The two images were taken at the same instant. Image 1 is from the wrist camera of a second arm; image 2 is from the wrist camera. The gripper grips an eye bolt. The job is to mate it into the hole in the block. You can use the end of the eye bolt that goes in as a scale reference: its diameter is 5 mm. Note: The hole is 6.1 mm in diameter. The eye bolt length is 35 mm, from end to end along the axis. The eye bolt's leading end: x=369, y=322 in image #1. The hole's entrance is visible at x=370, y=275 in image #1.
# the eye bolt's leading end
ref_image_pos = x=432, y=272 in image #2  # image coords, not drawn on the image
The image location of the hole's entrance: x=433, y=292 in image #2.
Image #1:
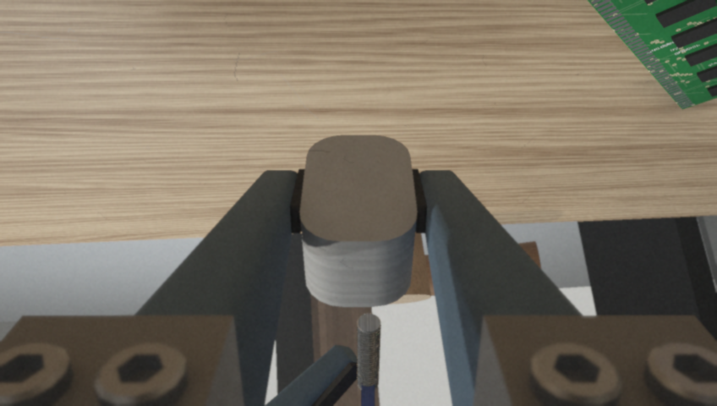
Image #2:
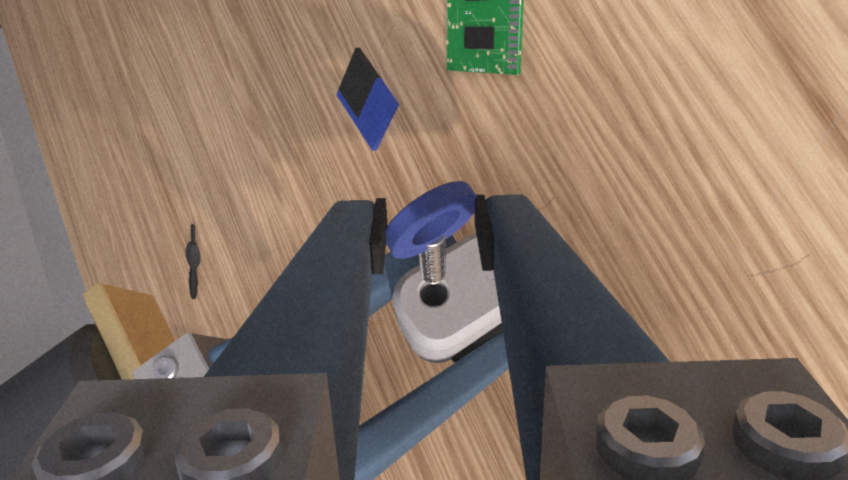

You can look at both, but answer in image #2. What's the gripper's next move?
It's lined up and straight, so slide it straight in.
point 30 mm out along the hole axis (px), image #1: x=368, y=368
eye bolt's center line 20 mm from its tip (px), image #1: x=368, y=378
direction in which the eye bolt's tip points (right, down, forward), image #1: [0.00, -0.76, -0.65]
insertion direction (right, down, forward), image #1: [0.00, -0.76, -0.65]
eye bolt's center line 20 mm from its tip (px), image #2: x=431, y=236
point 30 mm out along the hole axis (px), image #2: x=431, y=244
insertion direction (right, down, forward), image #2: [0.02, 0.35, 0.94]
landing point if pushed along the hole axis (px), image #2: x=433, y=292
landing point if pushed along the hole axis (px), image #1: x=370, y=275
